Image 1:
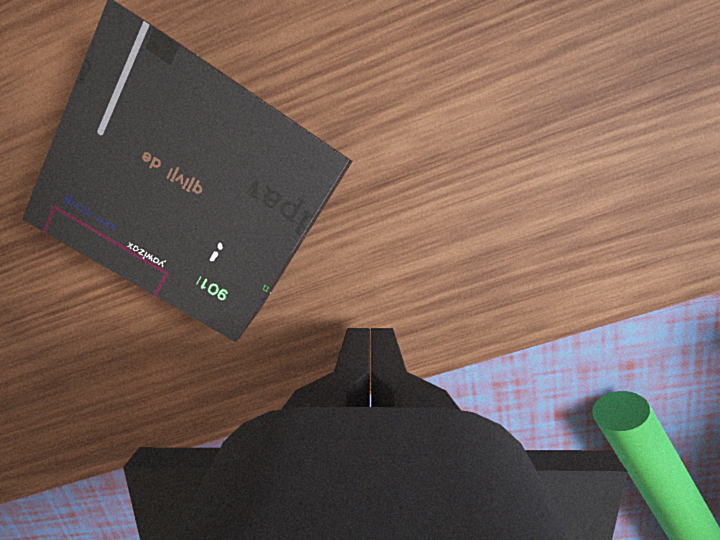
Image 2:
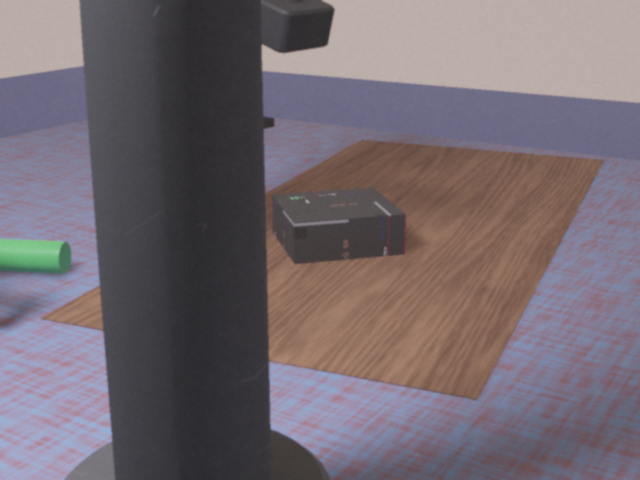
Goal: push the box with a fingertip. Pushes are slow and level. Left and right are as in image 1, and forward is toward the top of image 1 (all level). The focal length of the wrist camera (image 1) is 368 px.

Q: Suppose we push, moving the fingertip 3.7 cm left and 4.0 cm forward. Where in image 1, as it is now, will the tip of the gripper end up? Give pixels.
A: [252, 242]

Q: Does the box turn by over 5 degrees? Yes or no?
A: No

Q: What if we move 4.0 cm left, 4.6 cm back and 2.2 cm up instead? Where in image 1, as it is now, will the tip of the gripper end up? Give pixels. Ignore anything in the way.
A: [246, 518]

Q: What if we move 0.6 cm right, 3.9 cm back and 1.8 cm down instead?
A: [383, 420]

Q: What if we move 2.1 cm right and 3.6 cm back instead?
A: [425, 446]

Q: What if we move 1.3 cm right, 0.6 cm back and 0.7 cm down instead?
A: [406, 364]

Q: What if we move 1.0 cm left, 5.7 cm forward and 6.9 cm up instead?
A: [294, 225]
